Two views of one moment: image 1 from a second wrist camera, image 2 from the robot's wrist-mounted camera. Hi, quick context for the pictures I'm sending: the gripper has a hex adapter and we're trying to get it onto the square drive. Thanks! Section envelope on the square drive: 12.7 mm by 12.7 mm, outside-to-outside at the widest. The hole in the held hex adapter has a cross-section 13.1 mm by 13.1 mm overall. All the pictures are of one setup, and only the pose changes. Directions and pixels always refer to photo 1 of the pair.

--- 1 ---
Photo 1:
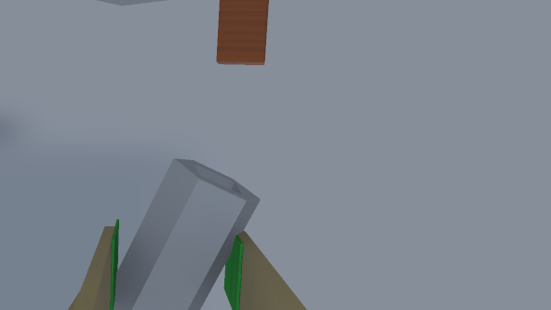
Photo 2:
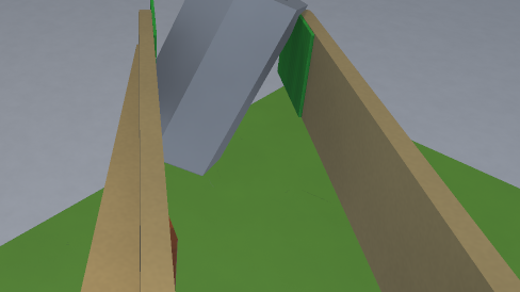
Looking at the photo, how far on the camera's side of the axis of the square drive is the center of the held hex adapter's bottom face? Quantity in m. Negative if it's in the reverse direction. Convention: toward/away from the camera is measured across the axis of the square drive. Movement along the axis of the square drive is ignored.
+0.0029
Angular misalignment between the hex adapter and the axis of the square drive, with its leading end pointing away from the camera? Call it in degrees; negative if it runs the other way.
-1
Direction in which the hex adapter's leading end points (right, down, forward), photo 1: [0.43, -0.88, -0.20]

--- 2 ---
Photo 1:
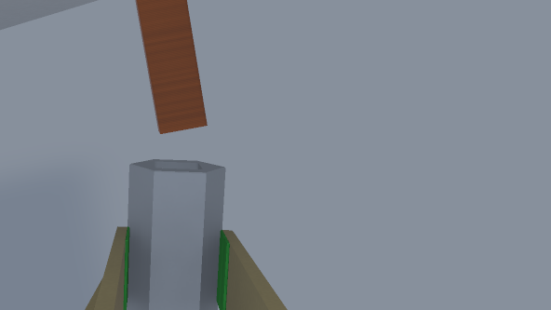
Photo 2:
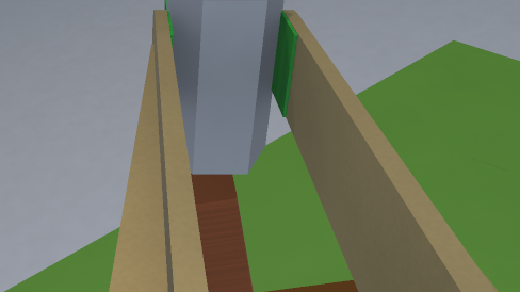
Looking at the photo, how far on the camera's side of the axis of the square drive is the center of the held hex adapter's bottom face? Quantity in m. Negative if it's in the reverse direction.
-0.0029
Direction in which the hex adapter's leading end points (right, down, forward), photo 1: [0.03, -0.99, -0.14]

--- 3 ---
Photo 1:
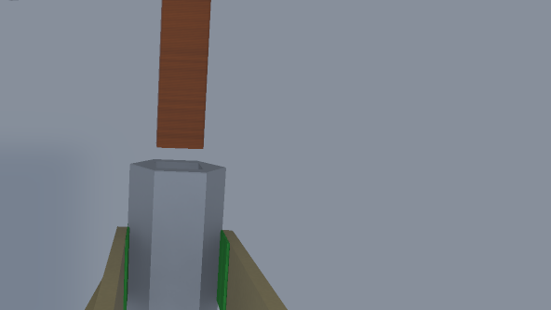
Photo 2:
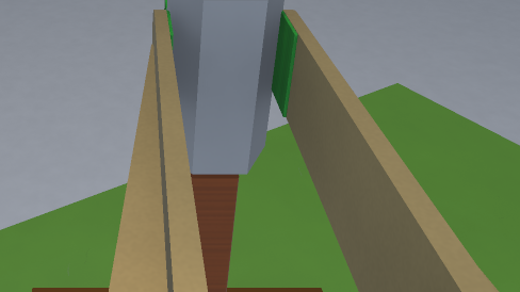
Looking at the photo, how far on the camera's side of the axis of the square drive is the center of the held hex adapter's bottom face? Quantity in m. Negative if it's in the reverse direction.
-0.0001
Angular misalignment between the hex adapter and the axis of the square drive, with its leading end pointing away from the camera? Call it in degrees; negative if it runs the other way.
0
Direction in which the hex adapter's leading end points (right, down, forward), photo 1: [0.04, -0.99, -0.14]
